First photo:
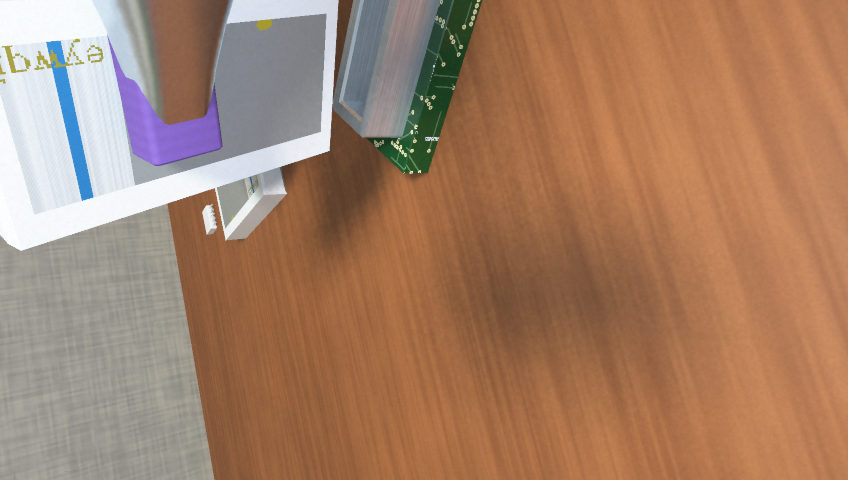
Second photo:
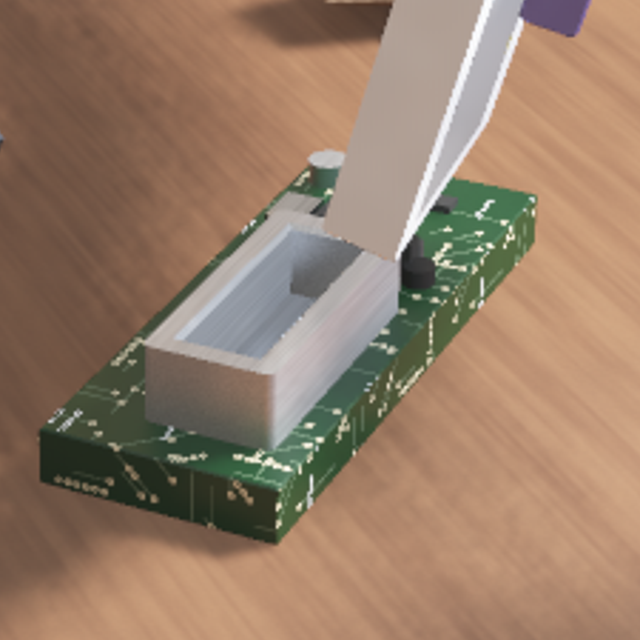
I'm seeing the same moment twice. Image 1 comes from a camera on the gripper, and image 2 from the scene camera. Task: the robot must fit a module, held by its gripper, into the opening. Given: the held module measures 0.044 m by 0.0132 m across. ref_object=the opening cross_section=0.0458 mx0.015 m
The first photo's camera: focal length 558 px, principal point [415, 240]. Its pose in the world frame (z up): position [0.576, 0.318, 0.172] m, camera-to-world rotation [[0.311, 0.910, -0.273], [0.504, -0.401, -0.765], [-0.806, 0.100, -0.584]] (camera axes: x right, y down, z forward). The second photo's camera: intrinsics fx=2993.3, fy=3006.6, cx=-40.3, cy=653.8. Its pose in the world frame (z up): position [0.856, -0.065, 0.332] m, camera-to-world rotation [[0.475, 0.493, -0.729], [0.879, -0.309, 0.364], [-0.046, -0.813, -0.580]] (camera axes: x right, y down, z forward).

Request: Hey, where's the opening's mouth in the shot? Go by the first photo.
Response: [364, 42]
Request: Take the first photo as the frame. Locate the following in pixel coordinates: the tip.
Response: [320, 65]
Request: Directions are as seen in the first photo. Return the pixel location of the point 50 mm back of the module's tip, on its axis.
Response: [137, 99]
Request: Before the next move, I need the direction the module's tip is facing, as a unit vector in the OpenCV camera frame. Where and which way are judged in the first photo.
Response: [0.65, -0.35, 0.68]
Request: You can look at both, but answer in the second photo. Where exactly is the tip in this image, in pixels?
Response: [404, 180]
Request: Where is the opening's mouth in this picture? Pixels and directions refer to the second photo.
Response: [276, 288]
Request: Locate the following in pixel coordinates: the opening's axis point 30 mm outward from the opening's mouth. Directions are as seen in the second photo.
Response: [278, 133]
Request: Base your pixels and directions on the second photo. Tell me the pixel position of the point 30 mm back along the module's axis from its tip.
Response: [453, 38]
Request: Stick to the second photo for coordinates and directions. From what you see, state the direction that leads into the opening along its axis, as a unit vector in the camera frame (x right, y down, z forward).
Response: [0.05, 0.81, 0.58]
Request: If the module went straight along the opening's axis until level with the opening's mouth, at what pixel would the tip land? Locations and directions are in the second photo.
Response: [398, 318]
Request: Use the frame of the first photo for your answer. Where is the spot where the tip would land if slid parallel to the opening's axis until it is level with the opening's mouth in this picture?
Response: [402, 73]
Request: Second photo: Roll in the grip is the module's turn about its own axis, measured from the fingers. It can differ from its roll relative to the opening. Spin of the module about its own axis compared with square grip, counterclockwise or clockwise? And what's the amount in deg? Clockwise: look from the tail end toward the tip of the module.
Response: Clockwise, 7°
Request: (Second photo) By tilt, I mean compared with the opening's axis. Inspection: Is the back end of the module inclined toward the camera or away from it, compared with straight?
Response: The back end is inclined 13° toward the camera.
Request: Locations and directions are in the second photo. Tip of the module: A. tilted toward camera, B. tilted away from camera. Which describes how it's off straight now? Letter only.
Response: B
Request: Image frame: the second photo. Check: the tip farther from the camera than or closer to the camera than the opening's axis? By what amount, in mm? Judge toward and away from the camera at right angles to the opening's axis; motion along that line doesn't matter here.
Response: Closer, 10.3 mm
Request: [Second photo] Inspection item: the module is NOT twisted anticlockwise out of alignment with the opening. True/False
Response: False
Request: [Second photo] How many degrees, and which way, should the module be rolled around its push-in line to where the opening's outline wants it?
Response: 3° clockwise.
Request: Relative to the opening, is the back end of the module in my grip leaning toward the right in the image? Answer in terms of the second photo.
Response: Yes
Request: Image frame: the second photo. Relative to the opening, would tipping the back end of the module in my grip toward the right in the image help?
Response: No
